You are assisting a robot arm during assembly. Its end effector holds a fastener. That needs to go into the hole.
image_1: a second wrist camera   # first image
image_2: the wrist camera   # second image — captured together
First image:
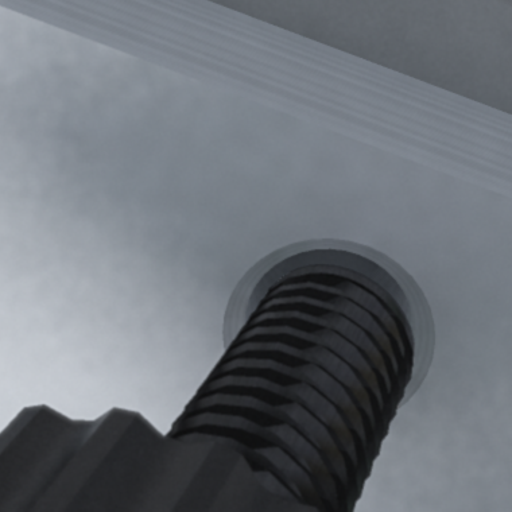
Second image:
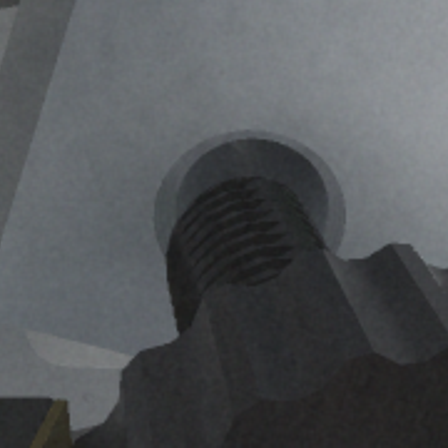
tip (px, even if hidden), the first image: (337, 334)
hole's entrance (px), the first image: (328, 336)
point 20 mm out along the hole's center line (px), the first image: (326, 460)
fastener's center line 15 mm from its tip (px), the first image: (284, 429)
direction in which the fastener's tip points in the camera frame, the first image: [0.37, -0.29, 0.88]
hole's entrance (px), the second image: (250, 217)
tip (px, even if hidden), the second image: (239, 244)
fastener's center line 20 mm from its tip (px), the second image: (276, 346)
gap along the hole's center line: 2.4 mm
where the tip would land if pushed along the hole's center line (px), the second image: (242, 231)
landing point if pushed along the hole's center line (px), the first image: (337, 322)

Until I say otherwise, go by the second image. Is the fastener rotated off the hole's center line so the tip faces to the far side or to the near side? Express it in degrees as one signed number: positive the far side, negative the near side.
+9

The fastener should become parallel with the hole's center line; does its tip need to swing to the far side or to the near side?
near side

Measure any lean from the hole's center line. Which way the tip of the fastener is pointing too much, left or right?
It points too much to the left.

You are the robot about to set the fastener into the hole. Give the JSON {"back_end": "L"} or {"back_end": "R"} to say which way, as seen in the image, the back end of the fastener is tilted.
{"back_end": "R"}

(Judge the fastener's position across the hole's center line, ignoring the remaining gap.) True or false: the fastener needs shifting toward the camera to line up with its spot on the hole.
True

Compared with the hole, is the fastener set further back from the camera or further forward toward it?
Further back
